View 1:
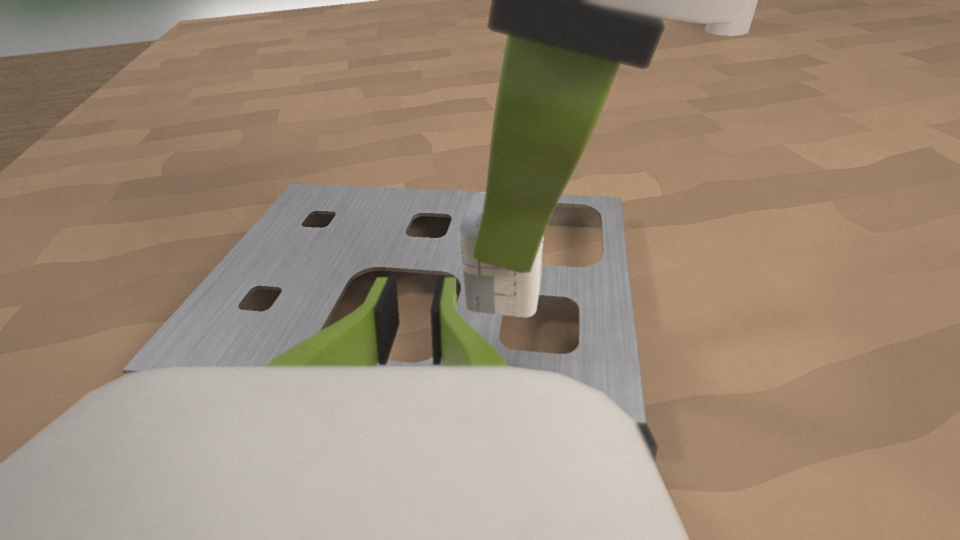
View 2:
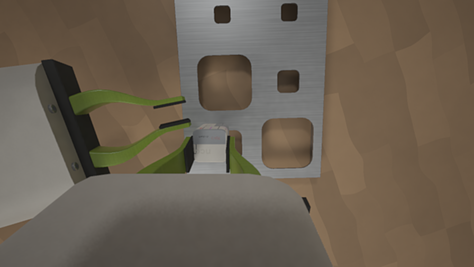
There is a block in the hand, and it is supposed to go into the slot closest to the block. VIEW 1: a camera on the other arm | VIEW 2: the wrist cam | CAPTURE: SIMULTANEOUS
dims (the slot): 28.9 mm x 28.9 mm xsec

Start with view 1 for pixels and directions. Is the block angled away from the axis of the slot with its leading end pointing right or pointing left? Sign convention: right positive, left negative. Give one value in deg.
-1
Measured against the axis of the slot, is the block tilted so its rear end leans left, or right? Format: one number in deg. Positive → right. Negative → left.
1
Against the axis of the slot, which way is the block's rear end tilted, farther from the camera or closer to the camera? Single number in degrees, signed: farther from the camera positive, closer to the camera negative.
0
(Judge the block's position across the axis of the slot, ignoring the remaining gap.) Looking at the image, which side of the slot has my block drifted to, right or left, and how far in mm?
Left, 12.6 mm
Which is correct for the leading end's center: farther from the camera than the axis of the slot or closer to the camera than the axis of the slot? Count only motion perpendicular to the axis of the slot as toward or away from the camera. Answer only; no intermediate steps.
closer
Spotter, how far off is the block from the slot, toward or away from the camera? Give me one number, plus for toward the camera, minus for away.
+7.0 mm
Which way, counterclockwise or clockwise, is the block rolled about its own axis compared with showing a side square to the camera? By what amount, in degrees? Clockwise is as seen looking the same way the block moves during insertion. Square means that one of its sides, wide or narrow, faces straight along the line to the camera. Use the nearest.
clockwise, 9°
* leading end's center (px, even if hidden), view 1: [504, 291]
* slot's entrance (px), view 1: [539, 321]
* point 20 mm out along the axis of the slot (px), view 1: [541, 282]
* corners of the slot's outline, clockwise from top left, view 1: [506, 292], [579, 297], [579, 355], [496, 348]
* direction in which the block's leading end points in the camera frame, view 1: [0.04, 0.76, 0.65]
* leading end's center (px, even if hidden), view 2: [215, 137]
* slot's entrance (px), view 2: [227, 145]
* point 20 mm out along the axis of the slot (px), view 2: [225, 150]
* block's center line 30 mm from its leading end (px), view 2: [210, 145]
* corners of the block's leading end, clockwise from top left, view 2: [201, 124], [228, 124], [228, 150], [202, 150]
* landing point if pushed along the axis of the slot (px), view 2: [218, 133]
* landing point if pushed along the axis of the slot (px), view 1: [505, 335]
